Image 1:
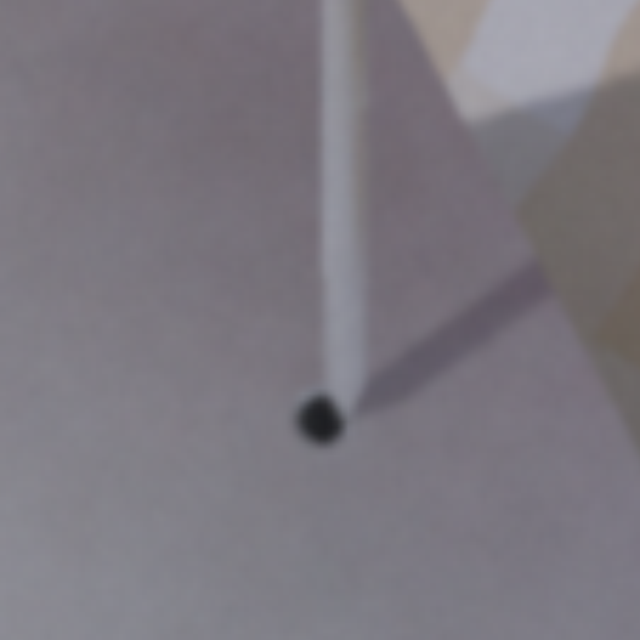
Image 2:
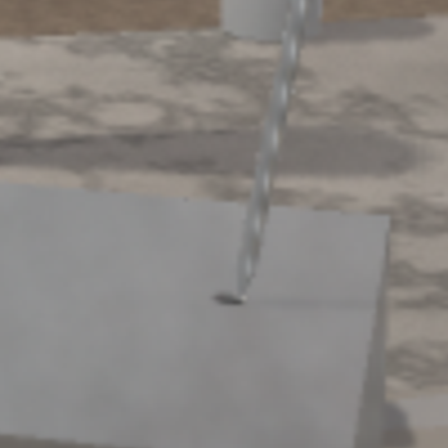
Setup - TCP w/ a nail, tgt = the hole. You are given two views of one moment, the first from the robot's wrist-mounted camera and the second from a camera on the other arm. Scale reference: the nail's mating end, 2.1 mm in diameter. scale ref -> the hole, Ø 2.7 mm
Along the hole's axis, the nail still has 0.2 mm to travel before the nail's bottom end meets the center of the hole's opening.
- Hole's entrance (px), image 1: (323, 416)
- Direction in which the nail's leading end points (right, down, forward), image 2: [-0.23, 0.96, -0.16]
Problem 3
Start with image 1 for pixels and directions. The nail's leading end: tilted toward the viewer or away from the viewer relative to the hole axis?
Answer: Toward
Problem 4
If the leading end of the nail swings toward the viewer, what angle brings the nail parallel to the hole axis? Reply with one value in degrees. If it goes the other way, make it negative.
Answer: -21.7
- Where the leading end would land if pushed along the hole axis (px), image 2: (239, 301)
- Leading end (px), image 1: (344, 417)
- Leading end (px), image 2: (239, 299)
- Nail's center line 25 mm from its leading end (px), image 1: (344, 69)
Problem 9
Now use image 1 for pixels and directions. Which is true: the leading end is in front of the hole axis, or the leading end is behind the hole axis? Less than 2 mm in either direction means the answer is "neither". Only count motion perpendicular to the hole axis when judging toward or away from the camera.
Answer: neither
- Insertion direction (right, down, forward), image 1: [-0.02, 0.26, 0.97]
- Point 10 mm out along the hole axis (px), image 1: (326, 352)
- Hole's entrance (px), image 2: (230, 298)
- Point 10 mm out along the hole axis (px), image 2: (233, 203)
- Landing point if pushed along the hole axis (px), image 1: (344, 419)
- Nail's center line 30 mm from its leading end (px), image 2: (298, 10)
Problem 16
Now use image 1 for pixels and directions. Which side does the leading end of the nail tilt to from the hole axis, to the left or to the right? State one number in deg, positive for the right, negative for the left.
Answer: 2.5
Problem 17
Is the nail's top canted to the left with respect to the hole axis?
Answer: Yes
